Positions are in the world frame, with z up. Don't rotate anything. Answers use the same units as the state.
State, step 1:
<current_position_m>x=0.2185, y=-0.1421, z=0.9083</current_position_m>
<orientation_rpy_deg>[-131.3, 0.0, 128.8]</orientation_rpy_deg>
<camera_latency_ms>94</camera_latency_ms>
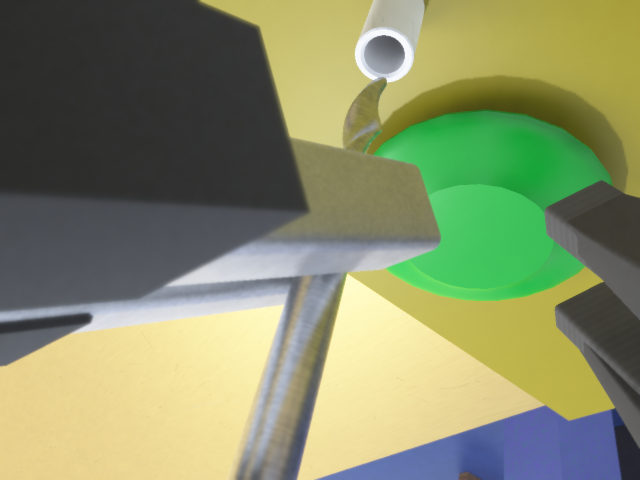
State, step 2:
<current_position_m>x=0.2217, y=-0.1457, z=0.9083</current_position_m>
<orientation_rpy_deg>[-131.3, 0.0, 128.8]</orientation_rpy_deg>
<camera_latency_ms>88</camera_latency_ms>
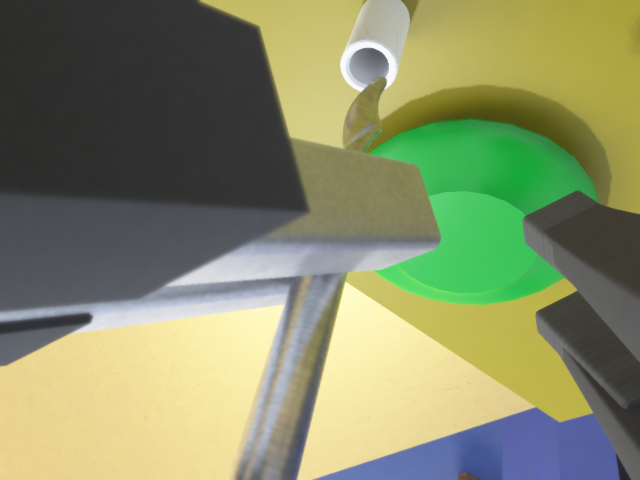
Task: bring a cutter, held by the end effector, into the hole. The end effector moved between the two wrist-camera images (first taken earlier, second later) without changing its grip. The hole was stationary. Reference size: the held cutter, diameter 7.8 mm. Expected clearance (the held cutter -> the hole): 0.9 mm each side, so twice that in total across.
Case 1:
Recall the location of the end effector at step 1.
x=0.2185, y=-0.1421, z=0.9083
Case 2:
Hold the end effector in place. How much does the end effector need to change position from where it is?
x=0.0000, y=0.0000, z=0.0000
